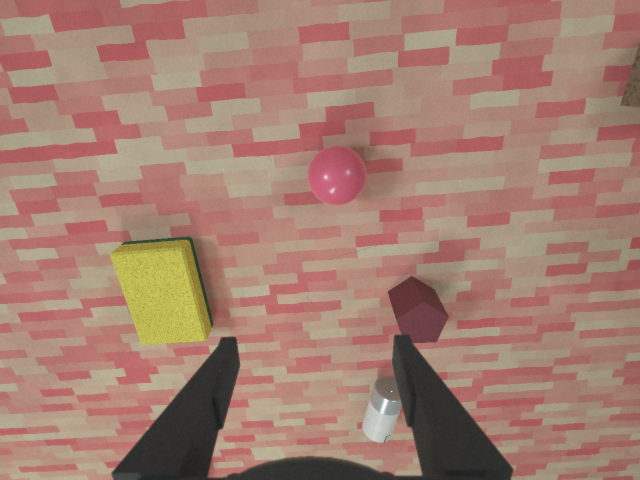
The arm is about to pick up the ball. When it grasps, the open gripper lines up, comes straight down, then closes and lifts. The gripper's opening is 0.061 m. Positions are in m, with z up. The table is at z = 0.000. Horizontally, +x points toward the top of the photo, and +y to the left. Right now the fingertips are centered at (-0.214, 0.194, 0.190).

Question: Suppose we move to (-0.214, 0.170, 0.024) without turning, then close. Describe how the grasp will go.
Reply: A finger catches its edge, and pushes it aside.
